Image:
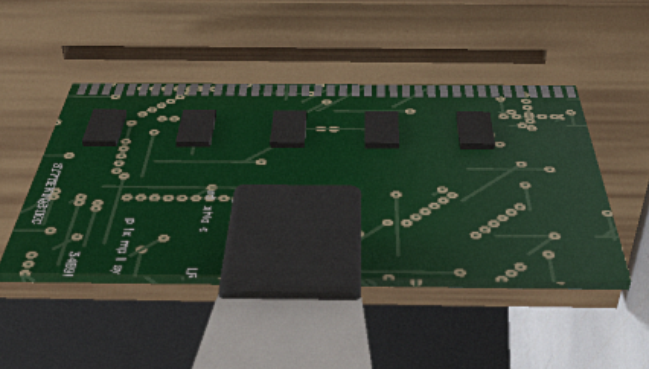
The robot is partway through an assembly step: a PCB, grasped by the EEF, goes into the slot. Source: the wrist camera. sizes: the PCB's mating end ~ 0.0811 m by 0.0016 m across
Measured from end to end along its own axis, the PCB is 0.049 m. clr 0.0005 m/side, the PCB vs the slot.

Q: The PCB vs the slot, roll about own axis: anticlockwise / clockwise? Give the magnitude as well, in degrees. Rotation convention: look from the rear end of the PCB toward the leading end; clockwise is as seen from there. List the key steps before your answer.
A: Across its leading end, its midline runs from (84, 86) to (563, 89)
Matched to the slot, that would run from (84, 85) to (562, 90)
So it's rolled about 0°
So: 0°
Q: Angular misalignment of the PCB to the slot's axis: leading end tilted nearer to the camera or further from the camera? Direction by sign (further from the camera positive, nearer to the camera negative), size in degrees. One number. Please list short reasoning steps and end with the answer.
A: Leading end at (321, 87)
20 mm back along its center line: (317, 156)
If it were straight, that would be at (317, 156)
The difference has a component of 0.0 px nearer to the camera
At about 5.72 px/mm, that's 0.0 / 5.72 = 0.0 mm
Its rear end leans asin(0.0 / 20) = 0° that way
So: 0
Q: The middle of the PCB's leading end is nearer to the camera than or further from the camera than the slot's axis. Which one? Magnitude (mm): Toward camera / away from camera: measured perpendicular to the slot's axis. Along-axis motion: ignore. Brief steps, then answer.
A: Leading end at (321, 87), slot at (302, 54)
Gap along the axis ≈ 10.9 mm
Pushed straight in, it lands at (323, 54)
Its miss has a component of 1.6 px nearer to the camera
Scale that way ≈ 5.37 px/mm
Offset = 1.6 / 5.37 = 0.3 mm
So: nearer, 0.3 mm
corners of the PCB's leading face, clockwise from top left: (84, 82), (563, 84), (562, 93), (85, 90)
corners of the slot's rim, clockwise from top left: (66, 45), (541, 49), (539, 63), (69, 59)
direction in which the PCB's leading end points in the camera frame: [0.04, -0.68, 0.74]
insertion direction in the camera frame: [0.04, -0.68, 0.74]
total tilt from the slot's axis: 0°
